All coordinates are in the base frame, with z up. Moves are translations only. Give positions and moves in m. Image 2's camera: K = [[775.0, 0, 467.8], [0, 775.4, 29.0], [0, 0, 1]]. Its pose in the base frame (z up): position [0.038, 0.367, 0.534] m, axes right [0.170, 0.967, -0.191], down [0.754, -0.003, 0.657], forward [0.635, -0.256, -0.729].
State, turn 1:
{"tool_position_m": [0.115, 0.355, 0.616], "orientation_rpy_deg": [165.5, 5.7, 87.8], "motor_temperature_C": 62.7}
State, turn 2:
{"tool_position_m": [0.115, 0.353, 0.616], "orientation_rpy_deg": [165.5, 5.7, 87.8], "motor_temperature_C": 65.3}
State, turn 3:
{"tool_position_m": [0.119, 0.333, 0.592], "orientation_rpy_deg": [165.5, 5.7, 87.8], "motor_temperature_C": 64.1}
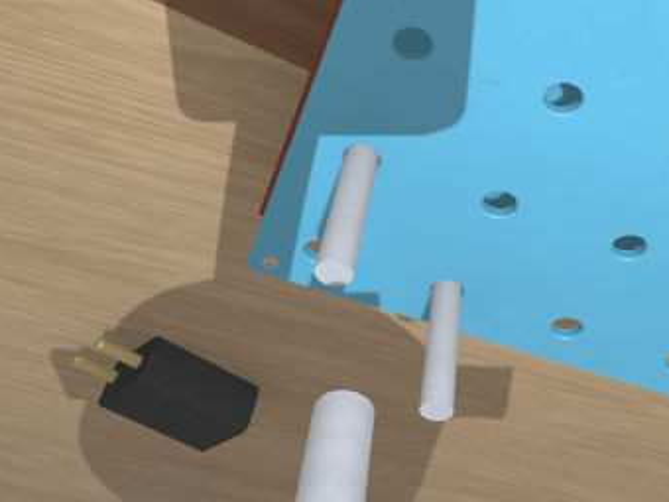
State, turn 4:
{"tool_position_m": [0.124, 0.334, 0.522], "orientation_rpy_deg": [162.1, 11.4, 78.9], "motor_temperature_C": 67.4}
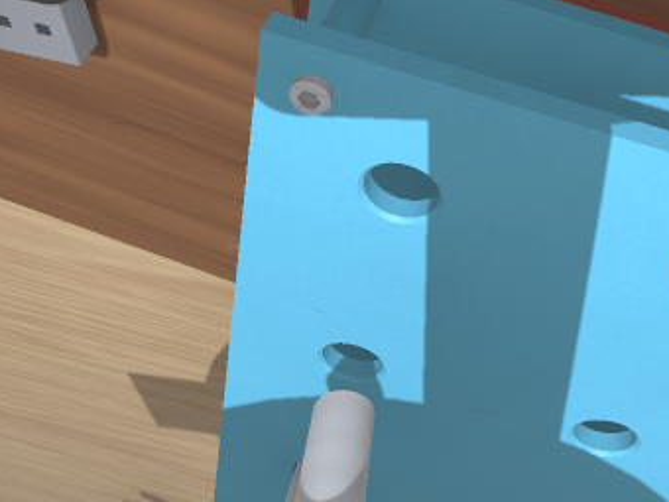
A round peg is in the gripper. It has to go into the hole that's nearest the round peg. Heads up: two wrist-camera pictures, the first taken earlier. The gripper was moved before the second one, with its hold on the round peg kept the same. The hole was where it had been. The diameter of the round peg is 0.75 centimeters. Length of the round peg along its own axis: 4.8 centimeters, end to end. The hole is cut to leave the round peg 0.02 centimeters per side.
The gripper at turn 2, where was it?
[0.115, 0.353, 0.616]
